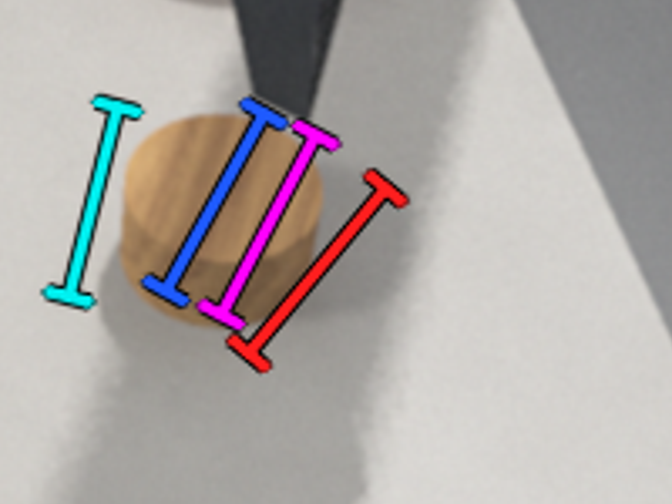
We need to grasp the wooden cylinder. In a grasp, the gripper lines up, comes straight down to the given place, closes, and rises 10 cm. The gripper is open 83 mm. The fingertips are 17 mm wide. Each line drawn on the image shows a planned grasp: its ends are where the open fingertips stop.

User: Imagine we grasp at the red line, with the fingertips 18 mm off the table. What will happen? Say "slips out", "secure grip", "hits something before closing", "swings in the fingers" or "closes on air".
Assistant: slips out
